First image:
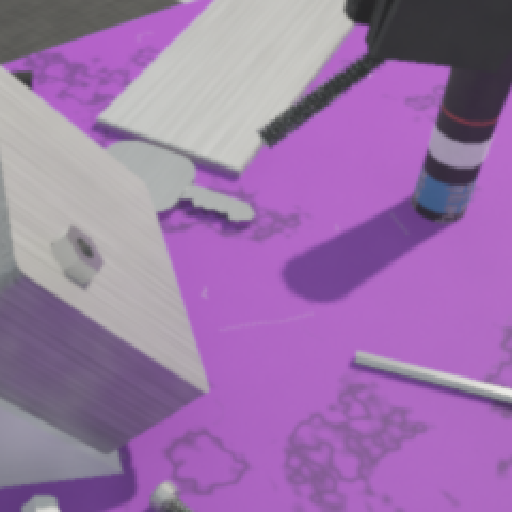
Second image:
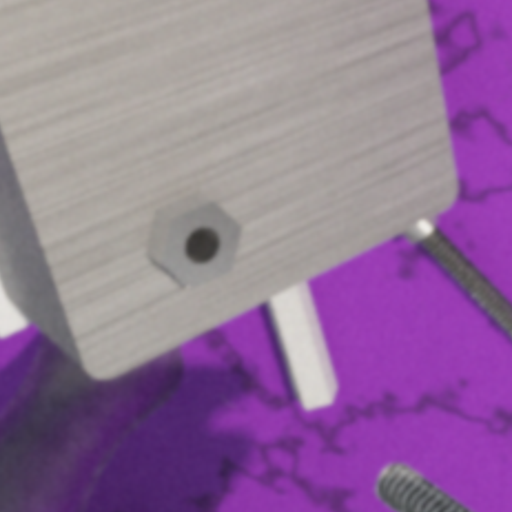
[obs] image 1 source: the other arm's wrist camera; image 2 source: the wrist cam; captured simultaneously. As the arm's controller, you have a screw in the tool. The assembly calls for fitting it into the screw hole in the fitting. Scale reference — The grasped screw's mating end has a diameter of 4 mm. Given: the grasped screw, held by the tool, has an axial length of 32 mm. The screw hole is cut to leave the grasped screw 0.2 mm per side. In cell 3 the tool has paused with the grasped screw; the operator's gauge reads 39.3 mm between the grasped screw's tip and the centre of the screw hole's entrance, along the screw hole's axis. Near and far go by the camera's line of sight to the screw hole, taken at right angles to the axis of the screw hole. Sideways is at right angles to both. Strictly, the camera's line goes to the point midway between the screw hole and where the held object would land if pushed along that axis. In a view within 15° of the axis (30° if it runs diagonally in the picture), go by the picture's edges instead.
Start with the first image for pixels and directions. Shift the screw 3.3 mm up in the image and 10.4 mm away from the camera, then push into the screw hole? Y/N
Yes. It's already straight, so go ahead.
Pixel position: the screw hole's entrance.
(85, 248)
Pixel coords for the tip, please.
(263, 140)
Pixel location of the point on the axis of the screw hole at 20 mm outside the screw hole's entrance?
(170, 184)
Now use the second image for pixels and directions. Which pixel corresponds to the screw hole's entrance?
(202, 245)
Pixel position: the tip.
(391, 481)
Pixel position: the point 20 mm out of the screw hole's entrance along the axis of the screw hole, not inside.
(295, 301)
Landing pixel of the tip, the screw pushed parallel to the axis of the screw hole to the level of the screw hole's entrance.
(191, 335)
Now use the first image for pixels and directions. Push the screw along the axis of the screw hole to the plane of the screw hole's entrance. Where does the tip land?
(77, 276)
